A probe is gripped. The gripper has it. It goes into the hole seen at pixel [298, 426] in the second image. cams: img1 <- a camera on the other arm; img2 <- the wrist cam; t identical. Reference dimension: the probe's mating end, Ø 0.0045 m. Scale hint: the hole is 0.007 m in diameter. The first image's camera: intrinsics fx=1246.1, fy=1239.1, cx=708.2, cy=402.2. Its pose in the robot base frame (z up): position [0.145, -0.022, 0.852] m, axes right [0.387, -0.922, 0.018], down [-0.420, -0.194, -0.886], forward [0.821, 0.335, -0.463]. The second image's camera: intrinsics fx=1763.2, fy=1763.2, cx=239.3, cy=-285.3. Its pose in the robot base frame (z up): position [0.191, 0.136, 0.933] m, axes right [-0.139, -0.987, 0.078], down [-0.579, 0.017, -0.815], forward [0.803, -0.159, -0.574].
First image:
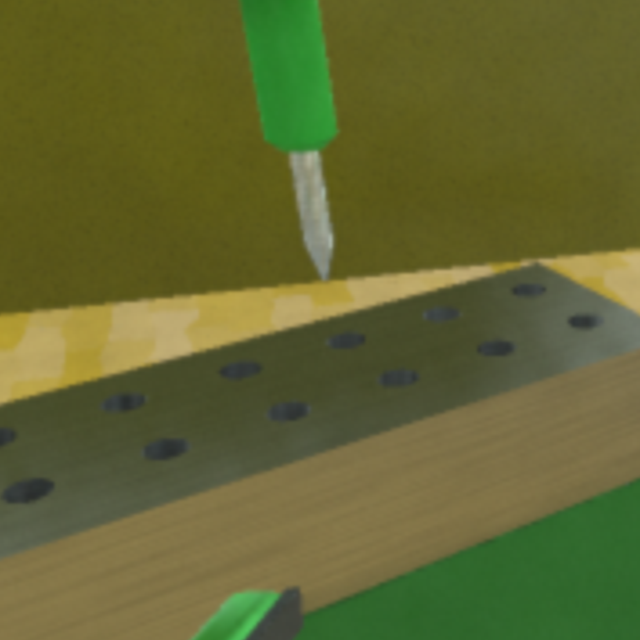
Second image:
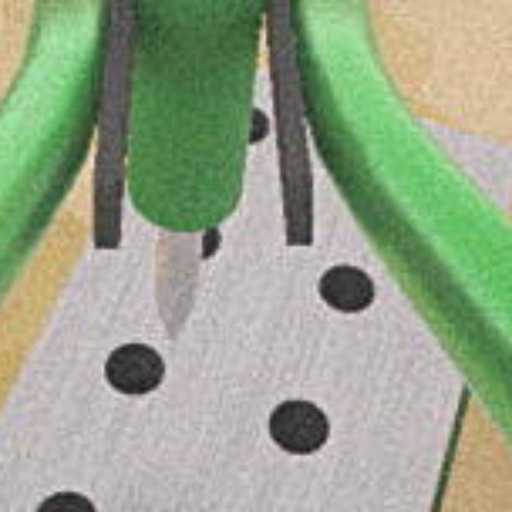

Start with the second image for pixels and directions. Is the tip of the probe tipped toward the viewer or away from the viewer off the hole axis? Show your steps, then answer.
If it were straight, the probe would be seen about 35° from end-on
It's seen about 34° from end-on
Its tail end leans 35 - 34 = 1° toward the viewer, so its tip points away from the viewer
So: away

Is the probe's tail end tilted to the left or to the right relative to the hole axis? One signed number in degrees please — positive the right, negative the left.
0

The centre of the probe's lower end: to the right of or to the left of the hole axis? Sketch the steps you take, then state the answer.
Tip at (171, 336), hole at (298, 426)
Gap along the axis ≈ 15.0 mm
Pushed straight in, it lands at (164, 419)
Its miss has a component of 134.5 px to the left
Scale that way ≈ 8.98 px/mm
Offset = 134.5 / 8.98 = 15.0 mm
So: left
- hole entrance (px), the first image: (398, 378)
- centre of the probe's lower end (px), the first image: (325, 279)
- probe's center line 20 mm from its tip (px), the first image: (306, 167)
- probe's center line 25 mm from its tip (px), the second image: (184, 187)
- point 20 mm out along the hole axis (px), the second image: (317, 315)
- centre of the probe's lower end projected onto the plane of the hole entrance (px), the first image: (335, 357)
